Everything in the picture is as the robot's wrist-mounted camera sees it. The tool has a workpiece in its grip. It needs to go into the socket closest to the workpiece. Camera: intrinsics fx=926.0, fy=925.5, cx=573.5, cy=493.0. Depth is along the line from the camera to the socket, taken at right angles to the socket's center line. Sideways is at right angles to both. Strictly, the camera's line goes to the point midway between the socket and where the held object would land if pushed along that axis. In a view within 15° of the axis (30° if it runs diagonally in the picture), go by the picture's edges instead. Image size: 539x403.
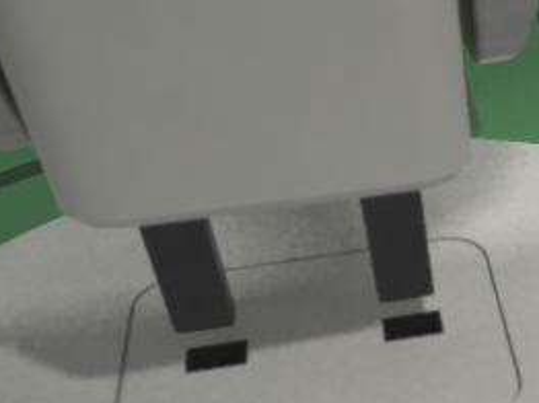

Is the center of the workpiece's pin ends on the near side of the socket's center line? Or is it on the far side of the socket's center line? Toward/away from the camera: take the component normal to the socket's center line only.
far side
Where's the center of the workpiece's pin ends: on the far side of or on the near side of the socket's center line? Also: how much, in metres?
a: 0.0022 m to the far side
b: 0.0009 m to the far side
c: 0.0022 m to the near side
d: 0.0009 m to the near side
a
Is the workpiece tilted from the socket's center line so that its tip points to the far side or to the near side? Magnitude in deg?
near side, 8°
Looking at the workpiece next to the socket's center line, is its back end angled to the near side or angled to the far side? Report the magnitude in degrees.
far side, 8°
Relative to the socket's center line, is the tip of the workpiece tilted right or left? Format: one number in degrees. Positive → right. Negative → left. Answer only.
-3
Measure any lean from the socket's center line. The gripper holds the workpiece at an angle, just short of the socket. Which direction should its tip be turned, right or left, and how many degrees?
Right, 3 degrees
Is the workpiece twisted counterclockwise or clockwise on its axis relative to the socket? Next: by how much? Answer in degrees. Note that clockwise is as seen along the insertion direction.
counterclockwise, 3°
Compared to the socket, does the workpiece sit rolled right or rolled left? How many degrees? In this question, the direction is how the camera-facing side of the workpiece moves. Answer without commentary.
right, 3°
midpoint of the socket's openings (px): (315,340)
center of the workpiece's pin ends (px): (308,308)
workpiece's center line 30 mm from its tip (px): (239,16)
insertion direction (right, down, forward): [0.03, 0.67, 0.75]
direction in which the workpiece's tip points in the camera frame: [0.03, 0.76, 0.64]
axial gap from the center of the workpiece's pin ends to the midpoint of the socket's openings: 0.0030 m
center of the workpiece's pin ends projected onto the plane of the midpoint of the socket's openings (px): (314,329)
